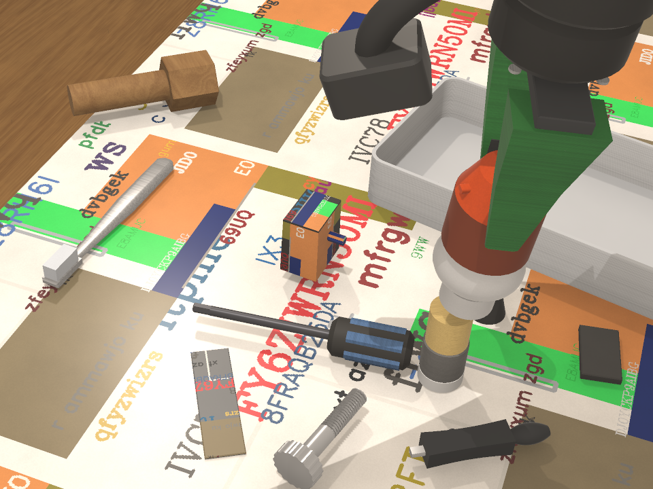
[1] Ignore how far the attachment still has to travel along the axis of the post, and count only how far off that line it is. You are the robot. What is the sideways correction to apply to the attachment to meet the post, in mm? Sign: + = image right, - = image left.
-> -5.8 mm

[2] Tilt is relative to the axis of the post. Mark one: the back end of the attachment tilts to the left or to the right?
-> right

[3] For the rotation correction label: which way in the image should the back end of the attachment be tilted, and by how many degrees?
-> Left, 5°

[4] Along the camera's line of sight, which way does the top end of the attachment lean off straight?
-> Toward the camera
